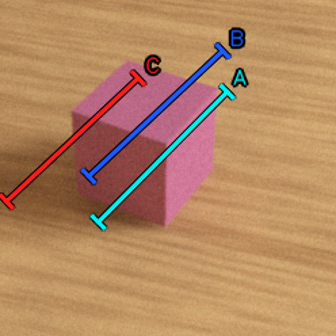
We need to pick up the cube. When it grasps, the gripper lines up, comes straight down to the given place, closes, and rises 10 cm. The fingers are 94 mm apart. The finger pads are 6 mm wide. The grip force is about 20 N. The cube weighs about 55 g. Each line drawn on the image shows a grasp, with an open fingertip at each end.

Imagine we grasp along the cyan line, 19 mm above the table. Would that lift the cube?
Yes
